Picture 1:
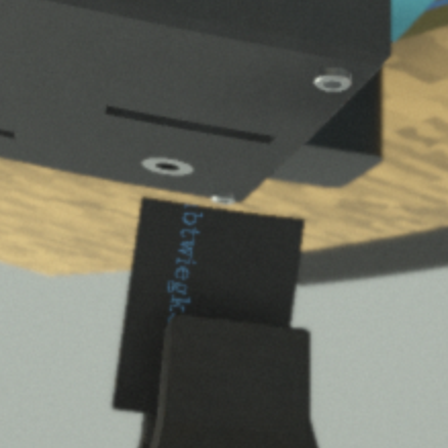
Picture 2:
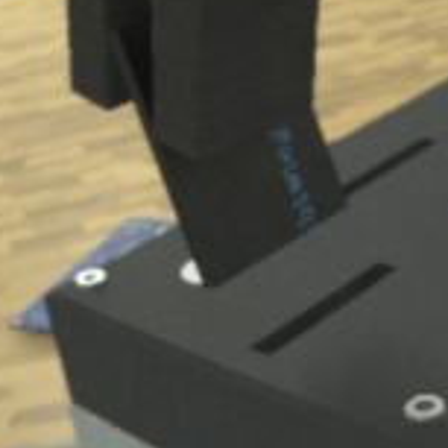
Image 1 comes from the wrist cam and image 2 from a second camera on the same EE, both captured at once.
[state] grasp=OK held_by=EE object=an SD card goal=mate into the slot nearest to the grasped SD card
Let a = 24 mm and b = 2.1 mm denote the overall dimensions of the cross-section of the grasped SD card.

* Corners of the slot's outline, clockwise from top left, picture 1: [106, 105], [276, 136], [269, 144], [104, 114]
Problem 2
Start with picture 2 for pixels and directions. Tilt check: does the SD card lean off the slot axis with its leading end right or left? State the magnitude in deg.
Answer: 11 degrees right
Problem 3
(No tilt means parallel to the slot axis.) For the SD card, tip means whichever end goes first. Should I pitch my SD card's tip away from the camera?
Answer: Yes.
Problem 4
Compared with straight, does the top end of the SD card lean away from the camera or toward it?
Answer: away
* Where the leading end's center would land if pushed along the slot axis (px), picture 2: [293, 328]
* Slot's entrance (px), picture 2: [327, 306]
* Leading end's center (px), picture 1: [224, 208]
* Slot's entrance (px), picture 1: [190, 126]
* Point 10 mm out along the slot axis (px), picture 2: [317, 238]
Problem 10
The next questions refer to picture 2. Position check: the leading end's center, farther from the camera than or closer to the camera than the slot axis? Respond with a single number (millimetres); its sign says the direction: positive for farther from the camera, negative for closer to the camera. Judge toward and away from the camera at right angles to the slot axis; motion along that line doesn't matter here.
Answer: -4.3
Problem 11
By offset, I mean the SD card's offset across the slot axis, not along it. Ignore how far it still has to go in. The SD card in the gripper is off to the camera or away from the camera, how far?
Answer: To the camera, 4.3 mm.
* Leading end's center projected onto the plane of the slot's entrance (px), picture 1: [231, 133]
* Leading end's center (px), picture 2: [280, 246]
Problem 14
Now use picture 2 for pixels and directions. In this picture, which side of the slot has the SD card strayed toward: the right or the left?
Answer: It has strayed toward the left.
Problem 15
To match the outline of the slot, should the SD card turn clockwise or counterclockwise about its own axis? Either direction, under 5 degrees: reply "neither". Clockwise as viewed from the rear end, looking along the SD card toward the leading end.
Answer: neither
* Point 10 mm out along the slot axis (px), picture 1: [182, 189]
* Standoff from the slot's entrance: 11.8 mm
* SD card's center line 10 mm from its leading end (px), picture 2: [252, 171]
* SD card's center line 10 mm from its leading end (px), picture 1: [214, 275]
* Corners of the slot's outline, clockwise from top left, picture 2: [247, 347], [378, 261], [399, 267], [269, 356]
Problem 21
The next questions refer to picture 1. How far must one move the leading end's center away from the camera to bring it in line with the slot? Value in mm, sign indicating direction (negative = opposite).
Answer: -1.2
